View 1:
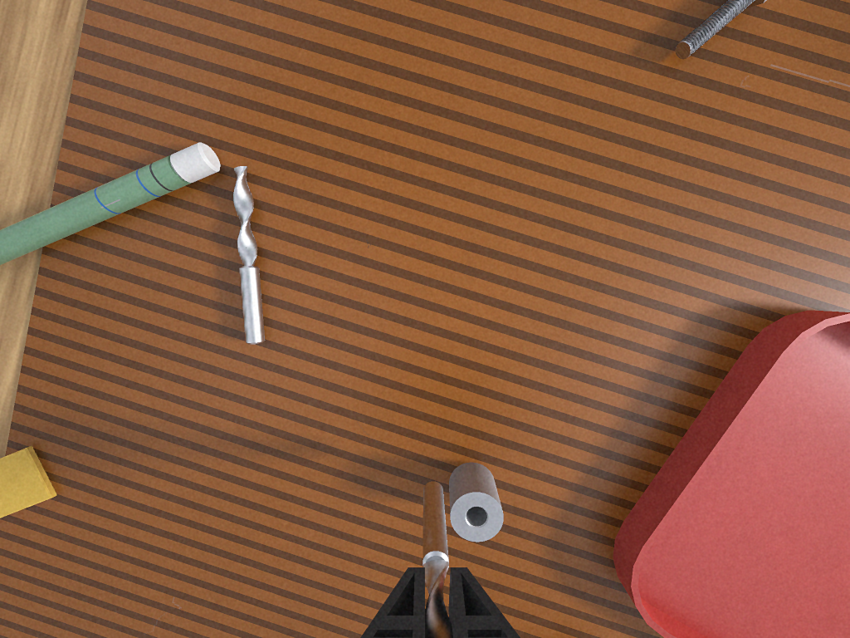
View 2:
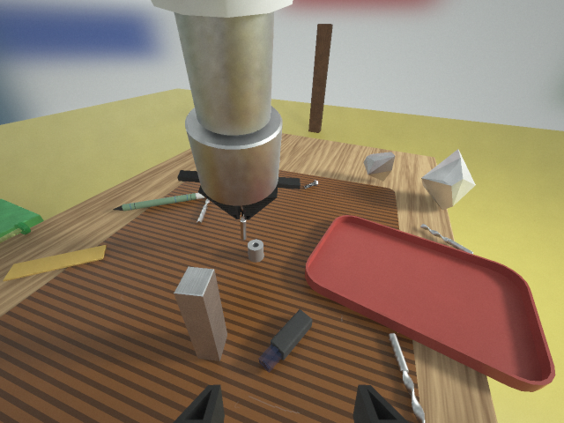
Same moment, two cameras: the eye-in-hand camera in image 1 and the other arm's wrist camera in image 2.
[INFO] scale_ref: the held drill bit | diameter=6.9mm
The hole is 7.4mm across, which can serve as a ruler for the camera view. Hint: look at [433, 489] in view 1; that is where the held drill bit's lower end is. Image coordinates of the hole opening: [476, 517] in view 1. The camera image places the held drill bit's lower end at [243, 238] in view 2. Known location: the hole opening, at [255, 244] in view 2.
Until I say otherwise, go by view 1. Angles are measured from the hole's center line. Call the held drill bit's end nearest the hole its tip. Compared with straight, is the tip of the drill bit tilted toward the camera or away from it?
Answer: The tip is tilted 3.4° toward the camera.
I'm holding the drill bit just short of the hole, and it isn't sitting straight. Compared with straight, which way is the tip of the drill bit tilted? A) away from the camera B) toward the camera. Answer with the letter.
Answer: B
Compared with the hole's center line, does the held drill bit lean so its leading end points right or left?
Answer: left
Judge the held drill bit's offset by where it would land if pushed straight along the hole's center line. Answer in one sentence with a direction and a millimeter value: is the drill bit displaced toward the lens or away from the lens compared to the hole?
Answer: It is displaced 11.1 mm toward the lens.
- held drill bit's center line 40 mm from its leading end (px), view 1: [437, 602]
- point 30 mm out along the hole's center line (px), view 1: [488, 596]
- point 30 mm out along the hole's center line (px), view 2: [254, 225]
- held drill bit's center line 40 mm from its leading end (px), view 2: [242, 213]
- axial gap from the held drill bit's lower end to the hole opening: 0.04 cm
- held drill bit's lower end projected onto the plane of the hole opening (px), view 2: [243, 238]
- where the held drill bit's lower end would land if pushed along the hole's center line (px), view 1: [433, 488]
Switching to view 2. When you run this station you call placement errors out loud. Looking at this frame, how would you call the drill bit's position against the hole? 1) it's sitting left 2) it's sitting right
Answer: 1
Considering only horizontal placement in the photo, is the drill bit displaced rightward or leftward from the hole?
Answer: It's displaced leftward.
